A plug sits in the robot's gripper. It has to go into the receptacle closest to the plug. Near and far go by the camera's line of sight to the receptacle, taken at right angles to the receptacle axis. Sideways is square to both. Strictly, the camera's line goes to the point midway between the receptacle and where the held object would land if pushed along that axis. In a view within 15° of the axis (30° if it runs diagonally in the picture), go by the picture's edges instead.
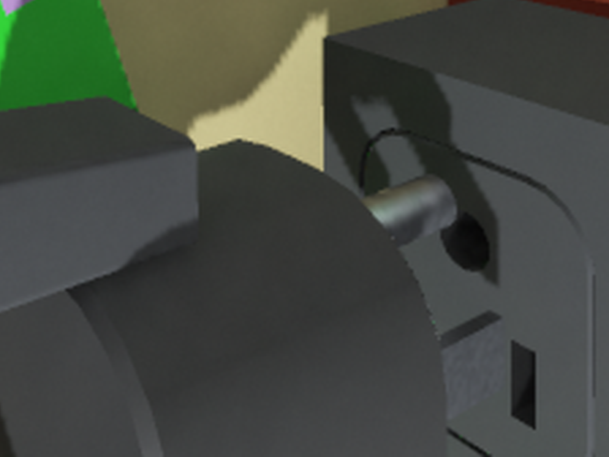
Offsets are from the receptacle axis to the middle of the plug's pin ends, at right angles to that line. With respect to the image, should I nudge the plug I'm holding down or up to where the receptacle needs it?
down
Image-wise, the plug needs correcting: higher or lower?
Lower
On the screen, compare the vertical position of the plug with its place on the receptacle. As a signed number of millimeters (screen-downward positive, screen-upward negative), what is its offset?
-4 mm
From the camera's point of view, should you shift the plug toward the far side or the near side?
The far side
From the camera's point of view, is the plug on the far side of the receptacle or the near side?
The near side
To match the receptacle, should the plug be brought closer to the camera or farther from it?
Farther
